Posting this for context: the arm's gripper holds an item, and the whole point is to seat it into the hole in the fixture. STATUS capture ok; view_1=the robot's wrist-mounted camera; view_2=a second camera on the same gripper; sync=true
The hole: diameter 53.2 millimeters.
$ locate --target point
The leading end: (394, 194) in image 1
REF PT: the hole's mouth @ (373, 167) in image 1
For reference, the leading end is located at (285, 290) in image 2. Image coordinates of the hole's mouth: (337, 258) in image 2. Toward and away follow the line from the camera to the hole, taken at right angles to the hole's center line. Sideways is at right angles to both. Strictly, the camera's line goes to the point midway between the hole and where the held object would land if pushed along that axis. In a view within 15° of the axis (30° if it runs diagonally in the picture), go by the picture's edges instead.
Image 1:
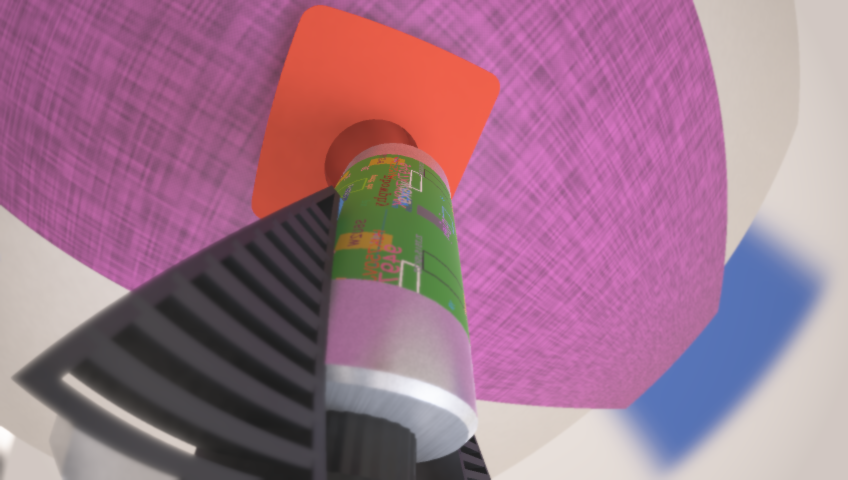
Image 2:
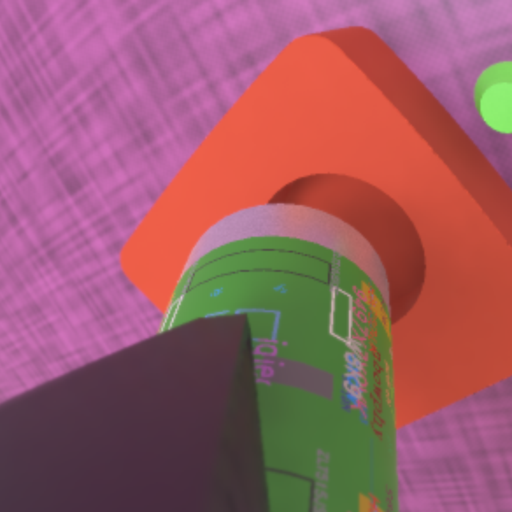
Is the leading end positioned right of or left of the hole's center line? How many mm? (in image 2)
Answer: 5.2 mm left

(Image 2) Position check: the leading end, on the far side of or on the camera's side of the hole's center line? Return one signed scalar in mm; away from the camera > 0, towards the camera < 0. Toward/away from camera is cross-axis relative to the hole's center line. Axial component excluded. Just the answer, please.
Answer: -2.6

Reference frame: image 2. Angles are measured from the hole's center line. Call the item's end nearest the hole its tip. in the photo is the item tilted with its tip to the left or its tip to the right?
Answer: left

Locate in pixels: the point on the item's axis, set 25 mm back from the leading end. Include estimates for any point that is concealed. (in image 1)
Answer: (389, 222)

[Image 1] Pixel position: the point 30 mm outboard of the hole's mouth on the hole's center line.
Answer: (384, 188)

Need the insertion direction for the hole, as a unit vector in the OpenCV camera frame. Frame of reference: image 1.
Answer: [-0.31, -0.52, 0.80]

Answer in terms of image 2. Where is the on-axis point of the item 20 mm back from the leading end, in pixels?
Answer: (276, 342)

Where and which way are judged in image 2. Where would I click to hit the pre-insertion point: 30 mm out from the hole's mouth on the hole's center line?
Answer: (296, 309)

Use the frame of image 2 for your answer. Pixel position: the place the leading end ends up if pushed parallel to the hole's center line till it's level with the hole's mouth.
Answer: (328, 241)

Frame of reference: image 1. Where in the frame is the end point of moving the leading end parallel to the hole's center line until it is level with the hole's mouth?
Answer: (381, 172)

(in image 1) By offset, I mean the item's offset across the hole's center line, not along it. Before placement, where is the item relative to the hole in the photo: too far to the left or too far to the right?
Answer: It's too far to the right.
